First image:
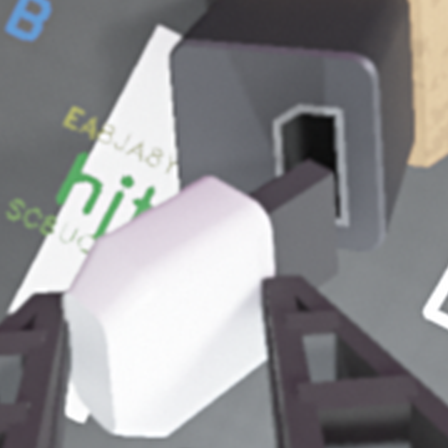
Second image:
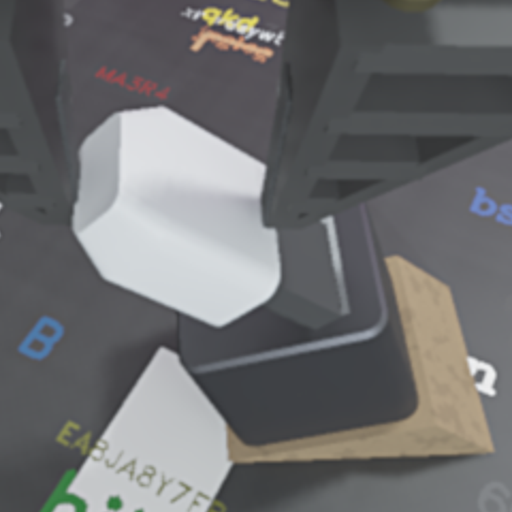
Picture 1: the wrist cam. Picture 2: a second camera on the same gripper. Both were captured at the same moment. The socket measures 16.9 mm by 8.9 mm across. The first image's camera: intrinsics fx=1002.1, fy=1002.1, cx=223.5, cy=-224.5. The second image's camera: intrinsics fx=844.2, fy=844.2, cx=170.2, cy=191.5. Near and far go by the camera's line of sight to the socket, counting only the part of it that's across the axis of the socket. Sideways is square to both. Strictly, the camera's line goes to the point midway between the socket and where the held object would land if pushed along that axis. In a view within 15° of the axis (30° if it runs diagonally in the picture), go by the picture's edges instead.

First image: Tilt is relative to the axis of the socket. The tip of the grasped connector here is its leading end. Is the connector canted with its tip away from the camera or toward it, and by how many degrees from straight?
Tip toward the camera, 14°

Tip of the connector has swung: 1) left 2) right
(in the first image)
2

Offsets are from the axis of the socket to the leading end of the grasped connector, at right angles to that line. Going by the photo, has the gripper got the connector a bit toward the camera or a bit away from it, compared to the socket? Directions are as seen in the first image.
A bit away from the camera, 3.9 mm.

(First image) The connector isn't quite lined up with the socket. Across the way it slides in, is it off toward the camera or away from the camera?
away

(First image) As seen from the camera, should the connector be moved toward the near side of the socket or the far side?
near

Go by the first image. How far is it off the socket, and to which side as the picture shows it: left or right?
3.7 mm to the right

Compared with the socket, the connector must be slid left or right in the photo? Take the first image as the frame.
Left
